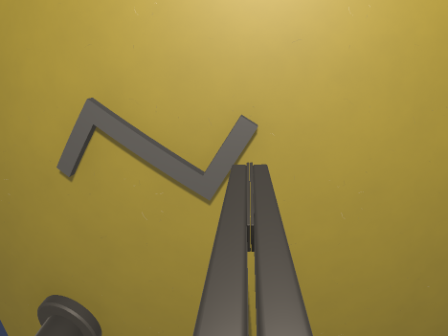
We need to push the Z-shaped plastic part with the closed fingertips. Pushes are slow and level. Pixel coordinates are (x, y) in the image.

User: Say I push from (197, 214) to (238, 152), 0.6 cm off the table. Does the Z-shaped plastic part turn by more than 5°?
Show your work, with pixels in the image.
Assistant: In the image, it goes mostly up.
The center of mass is at (147, 148).
The push's line passes right of the center of mass.
Pushing up, right of the center of mass, turns it counterclockwise.
Answer: Yes
